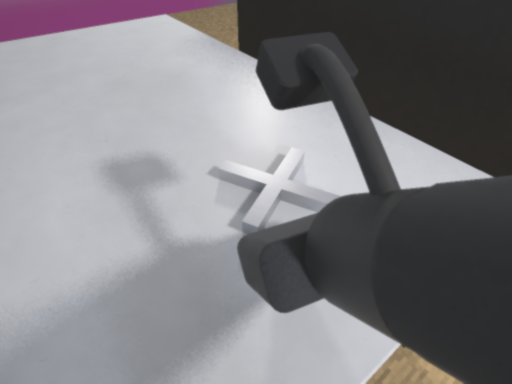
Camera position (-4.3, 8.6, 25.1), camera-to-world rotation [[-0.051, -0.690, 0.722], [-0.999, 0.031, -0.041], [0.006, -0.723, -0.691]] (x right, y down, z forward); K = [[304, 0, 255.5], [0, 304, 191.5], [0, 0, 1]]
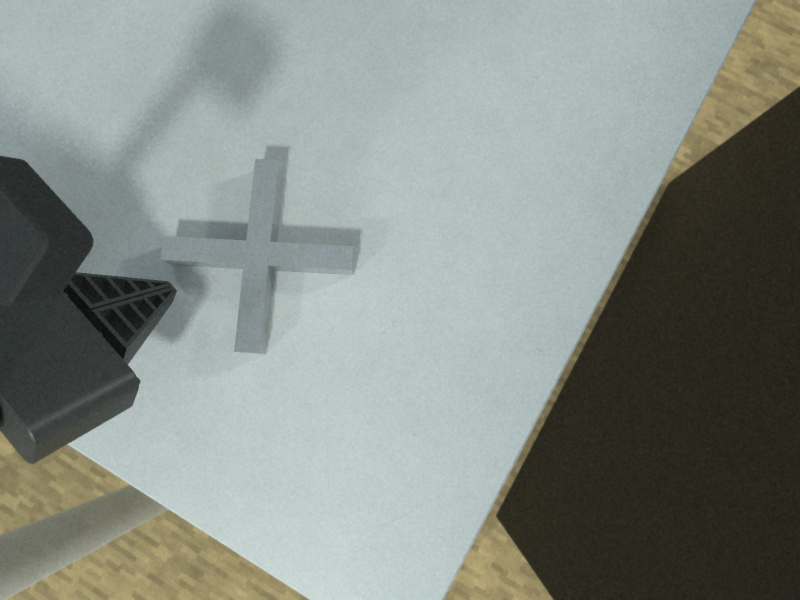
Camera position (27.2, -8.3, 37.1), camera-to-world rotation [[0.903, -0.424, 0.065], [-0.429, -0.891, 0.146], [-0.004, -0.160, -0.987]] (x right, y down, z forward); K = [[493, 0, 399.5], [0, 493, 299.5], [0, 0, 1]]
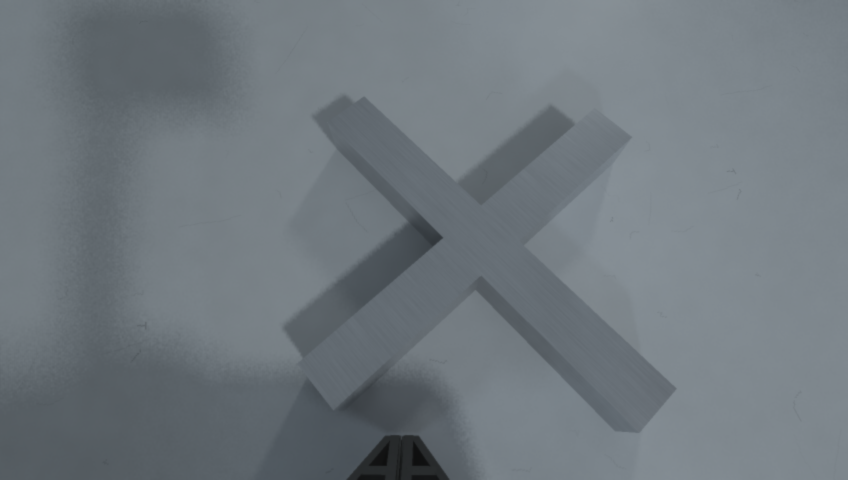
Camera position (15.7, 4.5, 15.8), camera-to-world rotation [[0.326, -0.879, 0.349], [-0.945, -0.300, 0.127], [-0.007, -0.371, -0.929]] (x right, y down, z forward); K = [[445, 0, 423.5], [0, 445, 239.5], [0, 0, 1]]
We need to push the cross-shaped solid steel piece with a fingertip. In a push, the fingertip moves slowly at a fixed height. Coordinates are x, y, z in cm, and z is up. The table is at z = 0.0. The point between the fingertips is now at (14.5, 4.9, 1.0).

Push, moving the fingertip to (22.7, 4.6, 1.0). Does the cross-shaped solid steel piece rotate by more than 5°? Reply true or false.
false

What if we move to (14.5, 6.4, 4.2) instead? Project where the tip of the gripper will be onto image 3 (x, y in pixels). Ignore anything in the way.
(338, 440)

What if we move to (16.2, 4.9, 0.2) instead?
(421, 398)
